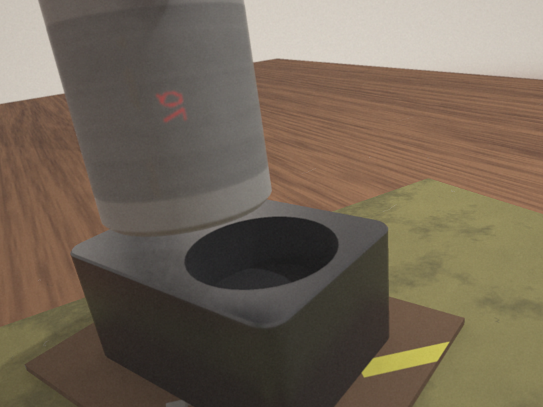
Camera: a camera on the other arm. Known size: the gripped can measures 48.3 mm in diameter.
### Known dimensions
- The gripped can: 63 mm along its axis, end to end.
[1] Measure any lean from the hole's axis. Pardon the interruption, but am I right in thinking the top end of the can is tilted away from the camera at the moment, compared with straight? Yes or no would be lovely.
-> Yes
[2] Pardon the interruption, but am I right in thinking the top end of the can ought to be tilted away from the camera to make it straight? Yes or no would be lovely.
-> No
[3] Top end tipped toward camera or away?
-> away
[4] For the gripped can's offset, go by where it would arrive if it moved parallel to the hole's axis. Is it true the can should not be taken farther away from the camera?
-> No
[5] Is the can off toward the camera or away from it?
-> toward
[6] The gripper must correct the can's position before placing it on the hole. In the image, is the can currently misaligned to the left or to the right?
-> To the left
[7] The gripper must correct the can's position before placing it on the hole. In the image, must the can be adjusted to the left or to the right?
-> To the right
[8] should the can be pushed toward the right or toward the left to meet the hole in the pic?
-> toward the right
